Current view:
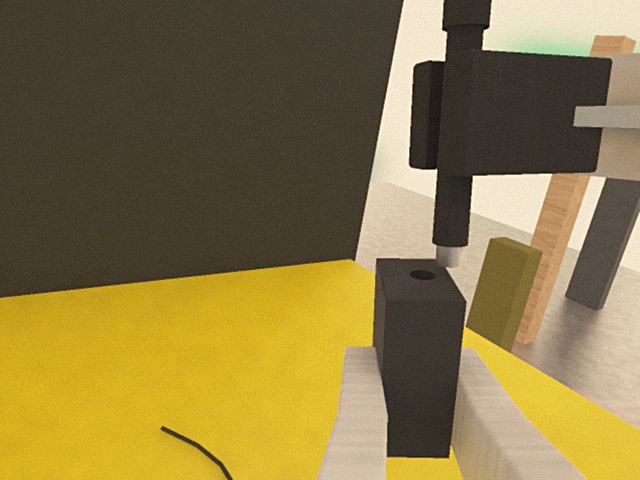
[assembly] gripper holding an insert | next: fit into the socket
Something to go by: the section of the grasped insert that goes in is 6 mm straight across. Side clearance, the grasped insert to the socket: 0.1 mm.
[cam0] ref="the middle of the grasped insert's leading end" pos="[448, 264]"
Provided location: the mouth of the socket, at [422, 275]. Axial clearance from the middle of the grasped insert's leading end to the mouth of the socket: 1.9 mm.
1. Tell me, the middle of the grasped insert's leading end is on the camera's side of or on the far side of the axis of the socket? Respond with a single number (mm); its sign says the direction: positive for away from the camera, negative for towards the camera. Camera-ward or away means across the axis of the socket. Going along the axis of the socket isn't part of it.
3.1
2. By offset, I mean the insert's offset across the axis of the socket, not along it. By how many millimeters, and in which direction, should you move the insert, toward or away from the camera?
3.1 mm toward the camera
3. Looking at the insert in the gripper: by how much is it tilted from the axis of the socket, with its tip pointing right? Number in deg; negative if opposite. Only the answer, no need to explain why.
1
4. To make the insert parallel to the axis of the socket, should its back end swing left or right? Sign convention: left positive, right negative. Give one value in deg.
-1
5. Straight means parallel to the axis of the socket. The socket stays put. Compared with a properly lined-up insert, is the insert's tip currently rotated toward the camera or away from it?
The tip is rotated 4° toward the camera.
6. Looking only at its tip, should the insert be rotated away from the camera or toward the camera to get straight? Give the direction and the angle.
Away from the camera, 4°
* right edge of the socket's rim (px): [436, 276]
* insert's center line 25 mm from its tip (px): [456, 155]
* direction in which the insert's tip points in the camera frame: [-0.01, 0.97, 0.25]
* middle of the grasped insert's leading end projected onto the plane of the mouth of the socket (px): [447, 272]
